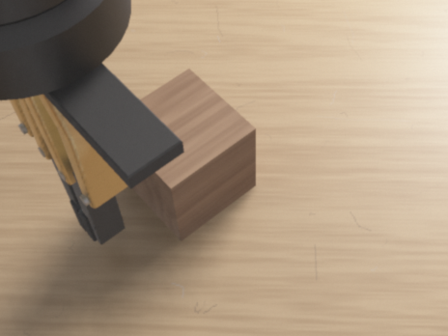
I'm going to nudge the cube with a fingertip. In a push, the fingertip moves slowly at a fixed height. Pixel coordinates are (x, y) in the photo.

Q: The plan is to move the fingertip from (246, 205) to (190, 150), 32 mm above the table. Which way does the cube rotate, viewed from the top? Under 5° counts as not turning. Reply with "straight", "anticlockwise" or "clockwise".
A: straight
